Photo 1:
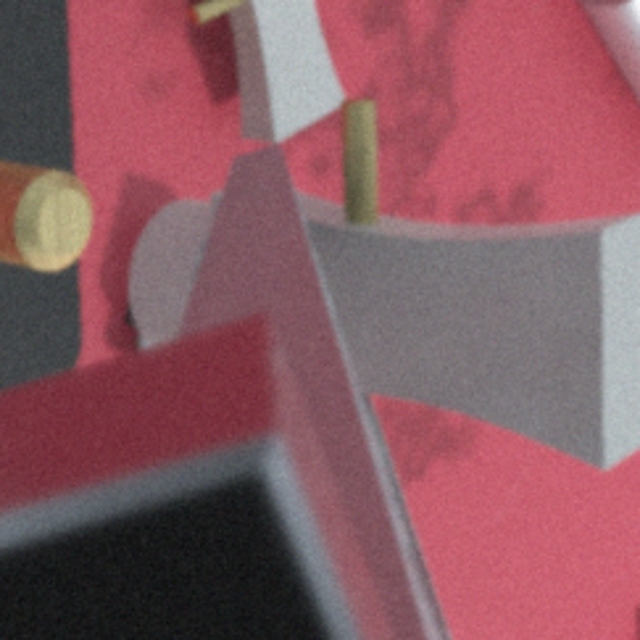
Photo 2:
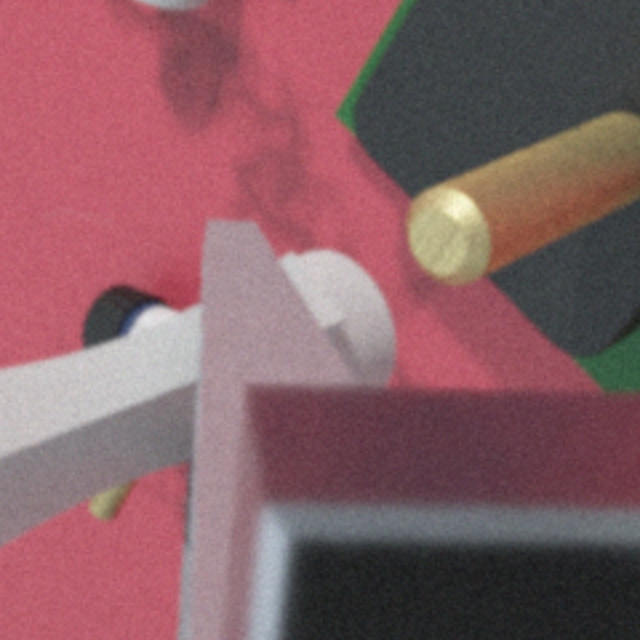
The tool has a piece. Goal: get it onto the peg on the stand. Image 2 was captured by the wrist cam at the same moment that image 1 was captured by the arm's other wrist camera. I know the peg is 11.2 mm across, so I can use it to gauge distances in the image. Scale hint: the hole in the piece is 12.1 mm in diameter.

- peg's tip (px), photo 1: [64, 223]
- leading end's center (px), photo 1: [181, 277]
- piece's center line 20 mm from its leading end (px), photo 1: [344, 300]
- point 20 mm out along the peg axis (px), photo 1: [191, 248]
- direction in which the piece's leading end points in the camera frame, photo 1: [-0.80, -0.07, 0.60]
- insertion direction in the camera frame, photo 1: [-0.75, -0.12, 0.65]
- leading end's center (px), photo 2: [338, 326]
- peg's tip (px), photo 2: [438, 241]
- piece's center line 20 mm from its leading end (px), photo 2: [185, 388]
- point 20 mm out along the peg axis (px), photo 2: [322, 294]
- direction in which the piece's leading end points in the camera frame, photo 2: [0.74, -0.25, 0.62]
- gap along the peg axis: 23 mm
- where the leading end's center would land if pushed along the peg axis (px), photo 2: [473, 261]
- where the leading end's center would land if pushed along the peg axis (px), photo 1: [33, 244]
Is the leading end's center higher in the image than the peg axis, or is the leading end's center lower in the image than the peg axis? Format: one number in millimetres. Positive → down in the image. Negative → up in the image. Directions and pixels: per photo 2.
4
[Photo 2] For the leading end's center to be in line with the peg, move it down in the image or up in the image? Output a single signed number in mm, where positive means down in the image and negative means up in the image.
-4
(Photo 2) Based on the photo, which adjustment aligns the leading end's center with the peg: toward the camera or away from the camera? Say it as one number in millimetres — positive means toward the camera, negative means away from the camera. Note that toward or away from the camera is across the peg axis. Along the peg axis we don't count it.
-3
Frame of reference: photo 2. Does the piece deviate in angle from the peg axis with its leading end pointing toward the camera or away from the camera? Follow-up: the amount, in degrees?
toward, 3 degrees
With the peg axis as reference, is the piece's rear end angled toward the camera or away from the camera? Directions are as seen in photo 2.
away
